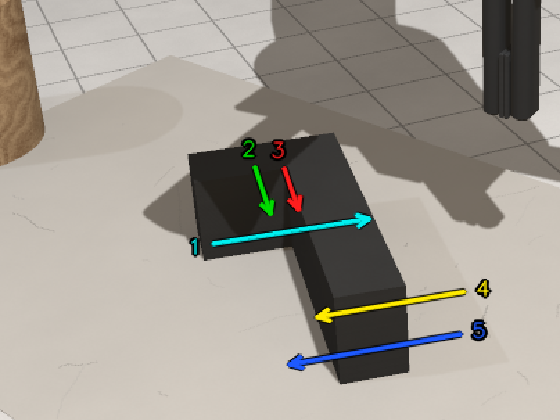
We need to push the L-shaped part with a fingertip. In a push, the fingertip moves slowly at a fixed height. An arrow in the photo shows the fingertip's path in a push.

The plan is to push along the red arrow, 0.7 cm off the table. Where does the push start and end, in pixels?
From (284, 168) to (298, 209)

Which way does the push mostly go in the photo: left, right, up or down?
down

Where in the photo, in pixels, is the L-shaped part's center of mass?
(312, 235)

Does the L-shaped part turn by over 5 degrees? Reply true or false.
false
